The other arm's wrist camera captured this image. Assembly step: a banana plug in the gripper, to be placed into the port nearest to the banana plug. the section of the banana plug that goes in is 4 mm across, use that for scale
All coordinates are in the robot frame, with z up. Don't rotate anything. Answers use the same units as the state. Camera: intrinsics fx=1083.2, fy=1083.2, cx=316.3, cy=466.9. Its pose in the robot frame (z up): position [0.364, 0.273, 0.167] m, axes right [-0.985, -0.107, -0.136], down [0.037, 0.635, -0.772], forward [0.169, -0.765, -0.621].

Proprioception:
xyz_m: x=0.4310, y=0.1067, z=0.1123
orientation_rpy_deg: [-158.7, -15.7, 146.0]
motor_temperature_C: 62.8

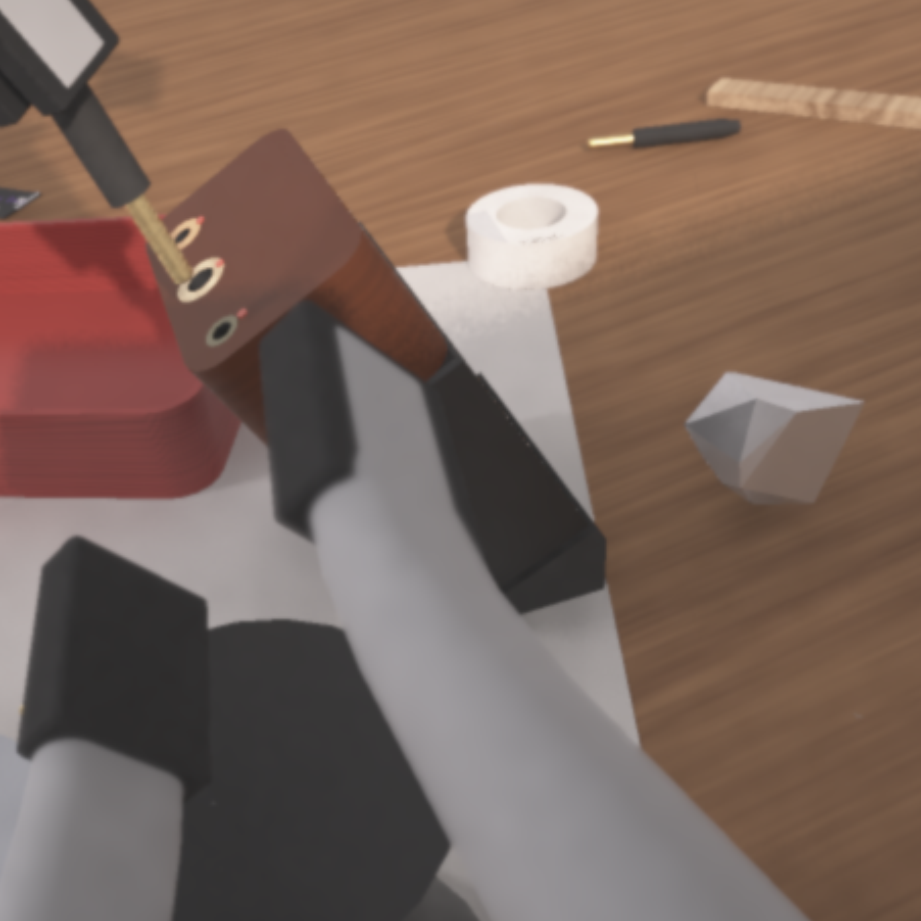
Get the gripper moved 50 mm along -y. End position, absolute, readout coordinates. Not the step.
x=0.4310, y=0.0567, z=0.1123
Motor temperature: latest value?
62.8 C
